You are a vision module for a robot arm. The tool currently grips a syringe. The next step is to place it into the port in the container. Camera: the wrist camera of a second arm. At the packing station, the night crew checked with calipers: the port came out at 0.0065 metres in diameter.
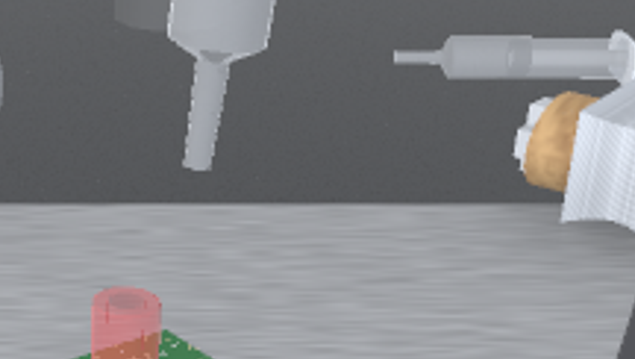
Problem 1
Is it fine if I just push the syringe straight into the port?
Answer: No. Swing the syringe's rear end 5.7° left and 3.2° closer to the camera, pivoting on its tip. Move the syringe 11.0 mm left and 1.6 mm farther from the camera. Then push it straight in.
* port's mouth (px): (126, 300)
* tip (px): (197, 166)
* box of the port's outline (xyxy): [107, 292, 145, 309]
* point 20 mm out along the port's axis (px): (129, 194)
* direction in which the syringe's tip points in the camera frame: [-0.08, 0.91, 0.41]
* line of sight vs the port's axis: 63.4°
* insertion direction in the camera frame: [0.02, 0.89, 0.45]
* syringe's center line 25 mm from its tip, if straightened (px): (204, 16)
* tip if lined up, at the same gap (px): (130, 160)
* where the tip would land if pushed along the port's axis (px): (189, 307)
